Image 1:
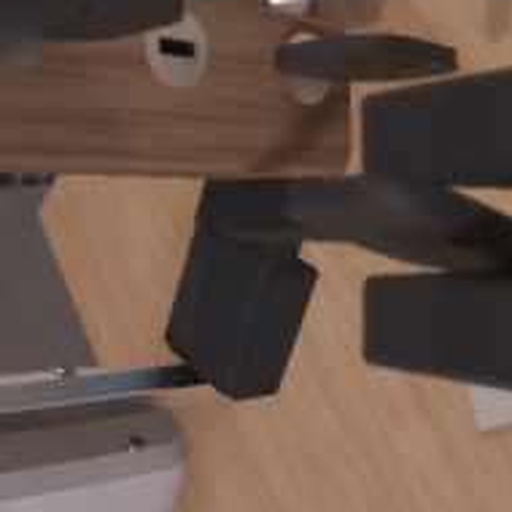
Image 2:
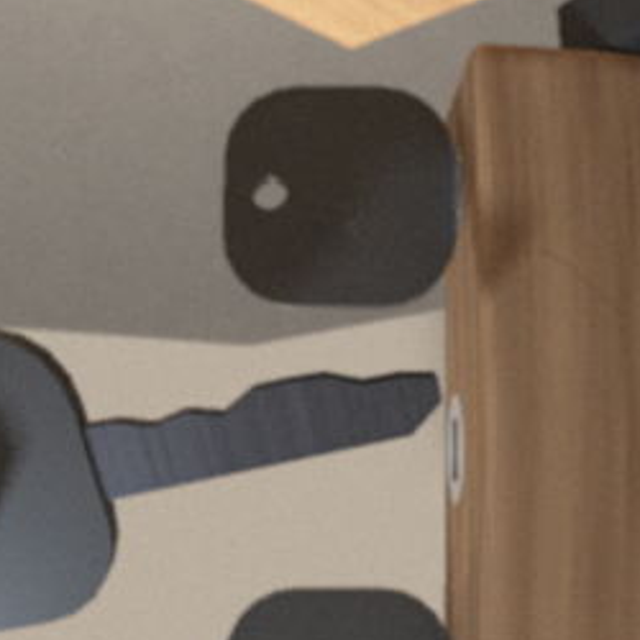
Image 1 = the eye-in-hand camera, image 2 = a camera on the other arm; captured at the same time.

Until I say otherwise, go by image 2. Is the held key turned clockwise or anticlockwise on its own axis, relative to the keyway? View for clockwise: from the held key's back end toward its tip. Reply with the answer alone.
Clockwise
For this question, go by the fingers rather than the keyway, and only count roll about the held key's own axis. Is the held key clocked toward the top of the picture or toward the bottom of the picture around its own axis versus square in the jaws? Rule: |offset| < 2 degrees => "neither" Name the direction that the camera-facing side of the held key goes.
Down
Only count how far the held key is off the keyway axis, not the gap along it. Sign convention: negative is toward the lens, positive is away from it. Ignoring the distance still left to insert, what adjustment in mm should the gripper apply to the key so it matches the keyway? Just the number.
28
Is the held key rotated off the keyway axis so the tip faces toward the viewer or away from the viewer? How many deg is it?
2 degrees toward
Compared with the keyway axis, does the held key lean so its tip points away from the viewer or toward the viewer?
Toward
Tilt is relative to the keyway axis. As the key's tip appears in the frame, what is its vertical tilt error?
Tip tilted up
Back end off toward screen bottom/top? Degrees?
Toward screen bottom, 12°
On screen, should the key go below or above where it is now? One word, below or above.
below
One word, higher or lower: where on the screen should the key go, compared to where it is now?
lower
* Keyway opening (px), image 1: (177, 47)
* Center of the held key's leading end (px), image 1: (228, 229)
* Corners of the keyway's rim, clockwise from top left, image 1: (159, 36), (195, 42), (195, 58), (159, 53)
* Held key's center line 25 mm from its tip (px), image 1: (324, 229)
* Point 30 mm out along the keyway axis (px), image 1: (321, 18)
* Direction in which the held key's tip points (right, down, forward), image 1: [-0.41, -0.01, 0.91]
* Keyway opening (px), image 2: (455, 449)
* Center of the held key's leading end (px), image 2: (438, 386)
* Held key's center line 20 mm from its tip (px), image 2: (201, 437)
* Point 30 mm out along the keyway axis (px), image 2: (195, 449)
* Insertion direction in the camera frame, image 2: [1.00, 0.00, 0.02]
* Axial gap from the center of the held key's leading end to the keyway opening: 0.5 cm
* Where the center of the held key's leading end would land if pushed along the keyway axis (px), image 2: (502, 386)
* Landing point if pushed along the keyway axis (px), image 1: (205, 229)
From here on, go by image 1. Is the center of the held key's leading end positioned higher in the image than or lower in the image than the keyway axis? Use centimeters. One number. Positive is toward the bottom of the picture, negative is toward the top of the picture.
2.9
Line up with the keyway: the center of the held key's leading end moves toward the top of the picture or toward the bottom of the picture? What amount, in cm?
2.9 cm up
